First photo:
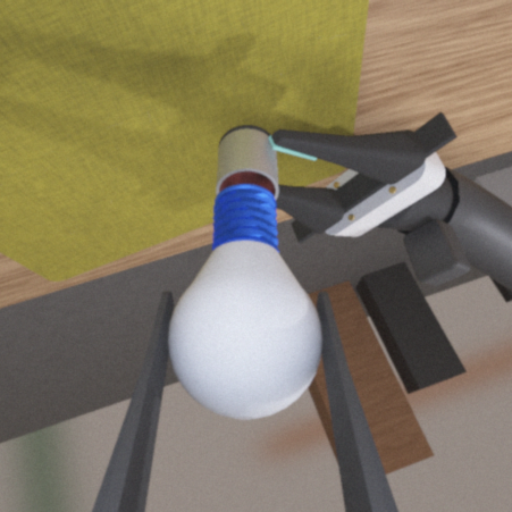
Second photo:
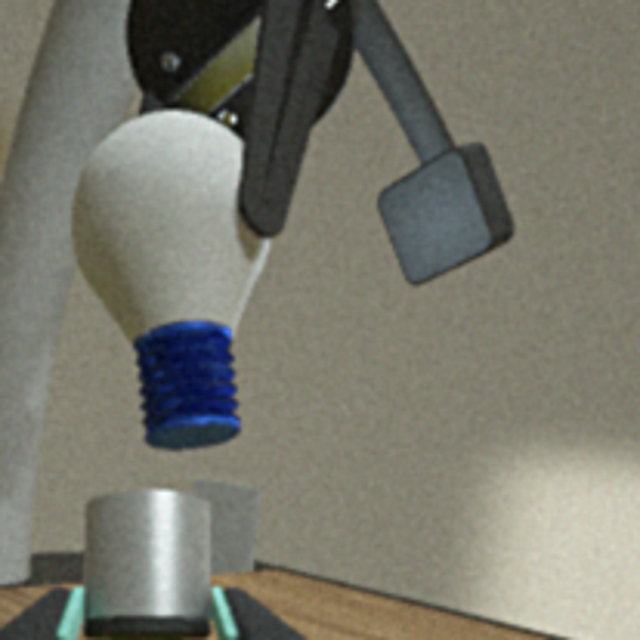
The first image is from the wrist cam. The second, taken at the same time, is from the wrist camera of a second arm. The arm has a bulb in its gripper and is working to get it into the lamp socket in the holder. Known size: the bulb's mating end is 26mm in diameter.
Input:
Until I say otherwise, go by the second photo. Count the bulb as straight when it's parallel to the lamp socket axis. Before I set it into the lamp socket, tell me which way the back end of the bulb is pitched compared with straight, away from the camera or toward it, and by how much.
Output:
Toward the camera by 5°
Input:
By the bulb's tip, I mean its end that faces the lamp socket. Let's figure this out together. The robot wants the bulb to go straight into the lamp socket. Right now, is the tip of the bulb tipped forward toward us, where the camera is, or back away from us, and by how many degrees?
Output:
Back away from us, 5 degrees.
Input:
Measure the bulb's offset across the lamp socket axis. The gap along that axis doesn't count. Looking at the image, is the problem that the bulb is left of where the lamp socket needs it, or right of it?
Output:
It's right of it.
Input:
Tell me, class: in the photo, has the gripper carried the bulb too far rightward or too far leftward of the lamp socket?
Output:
It has carried it too far rightward.
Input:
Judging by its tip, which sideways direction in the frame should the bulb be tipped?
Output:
Left
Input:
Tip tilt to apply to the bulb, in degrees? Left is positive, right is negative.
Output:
+5°
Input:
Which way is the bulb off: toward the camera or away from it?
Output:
Away from the camera, 10.8 mm.
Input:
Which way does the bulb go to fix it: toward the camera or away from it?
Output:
Toward the camera, 10.8 mm.
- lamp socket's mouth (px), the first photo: [247, 192]
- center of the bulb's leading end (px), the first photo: [245, 202]
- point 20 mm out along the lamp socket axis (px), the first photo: [247, 225]
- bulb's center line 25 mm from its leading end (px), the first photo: [245, 255]
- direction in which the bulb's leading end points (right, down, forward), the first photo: [0.00, -0.90, 0.44]
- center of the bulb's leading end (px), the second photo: [193, 438]
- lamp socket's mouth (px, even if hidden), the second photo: [147, 507]
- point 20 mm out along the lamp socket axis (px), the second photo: [147, 426]
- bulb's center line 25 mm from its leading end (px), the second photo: [183, 345]
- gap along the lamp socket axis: 20.8 mm
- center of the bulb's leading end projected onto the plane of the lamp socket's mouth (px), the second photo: [194, 517]
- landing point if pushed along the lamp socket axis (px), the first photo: [245, 166]
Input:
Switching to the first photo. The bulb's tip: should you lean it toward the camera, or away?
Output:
away
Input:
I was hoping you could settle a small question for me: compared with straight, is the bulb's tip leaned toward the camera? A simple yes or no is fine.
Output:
Yes
